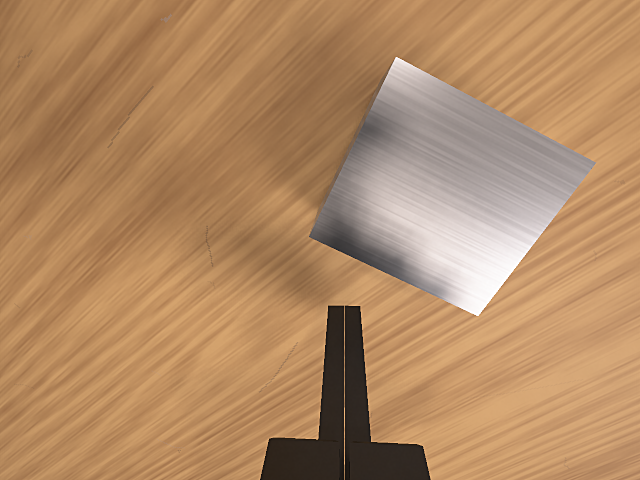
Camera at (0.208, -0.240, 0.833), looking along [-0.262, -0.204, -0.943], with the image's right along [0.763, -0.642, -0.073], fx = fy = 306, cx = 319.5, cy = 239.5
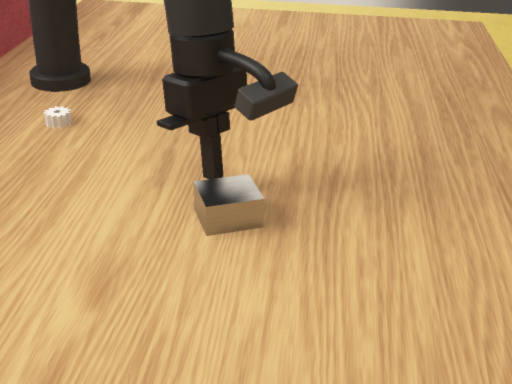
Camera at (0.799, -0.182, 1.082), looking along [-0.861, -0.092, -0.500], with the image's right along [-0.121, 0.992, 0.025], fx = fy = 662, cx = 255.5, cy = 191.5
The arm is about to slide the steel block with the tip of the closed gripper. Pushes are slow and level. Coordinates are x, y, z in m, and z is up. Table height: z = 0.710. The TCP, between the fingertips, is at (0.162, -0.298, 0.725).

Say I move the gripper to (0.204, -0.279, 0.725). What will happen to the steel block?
It slides along with almost no turn.
